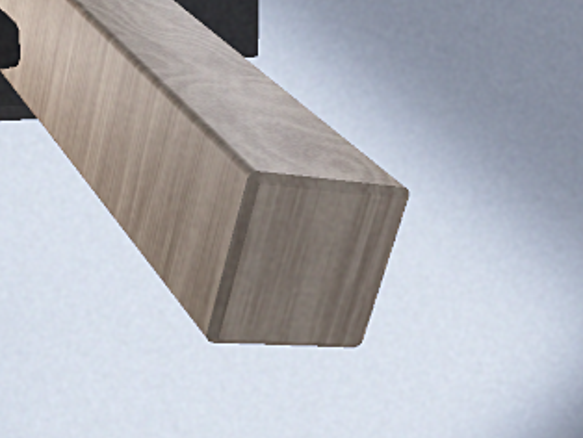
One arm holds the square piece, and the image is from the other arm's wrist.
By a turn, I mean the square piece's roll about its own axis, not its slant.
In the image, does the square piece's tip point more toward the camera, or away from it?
Toward
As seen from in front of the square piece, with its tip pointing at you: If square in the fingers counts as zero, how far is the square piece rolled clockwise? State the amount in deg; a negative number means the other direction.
9
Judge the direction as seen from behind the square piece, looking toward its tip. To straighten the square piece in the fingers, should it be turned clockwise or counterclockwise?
Clockwise
